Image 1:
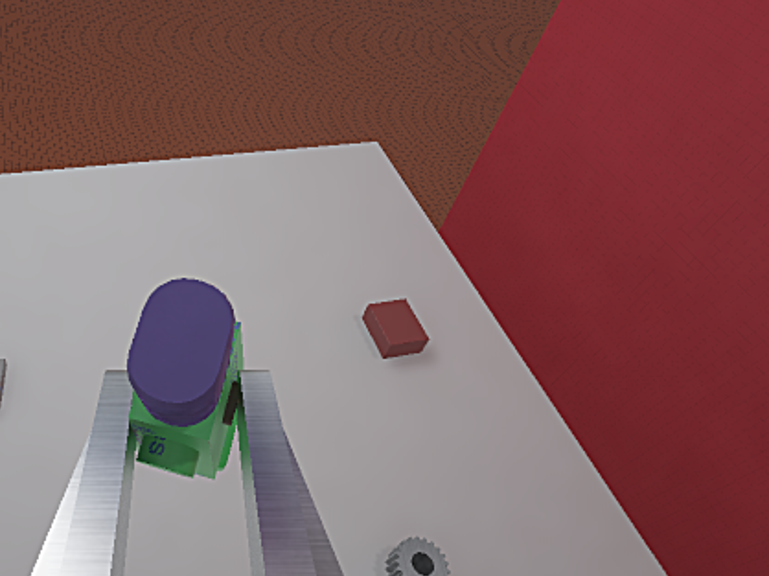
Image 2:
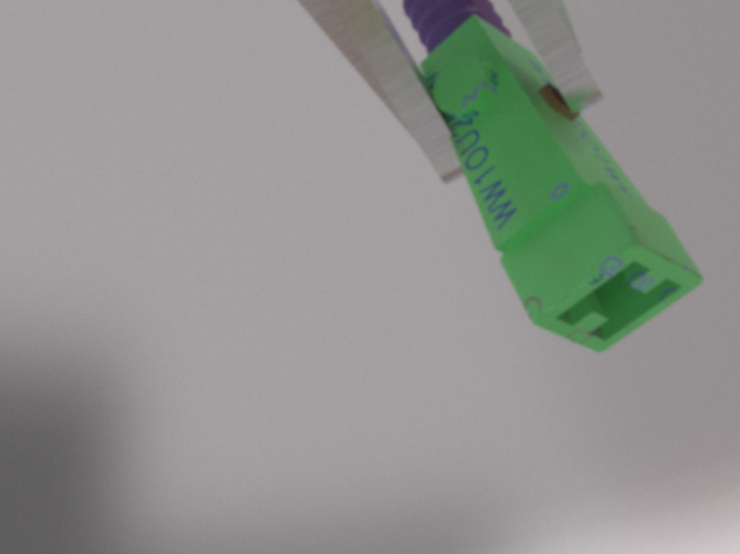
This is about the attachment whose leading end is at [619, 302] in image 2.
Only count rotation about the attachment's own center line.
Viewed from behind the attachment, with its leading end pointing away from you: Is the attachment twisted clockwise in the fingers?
Yes
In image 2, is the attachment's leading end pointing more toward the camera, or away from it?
Toward
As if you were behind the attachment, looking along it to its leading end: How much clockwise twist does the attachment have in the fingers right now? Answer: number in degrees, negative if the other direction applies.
16
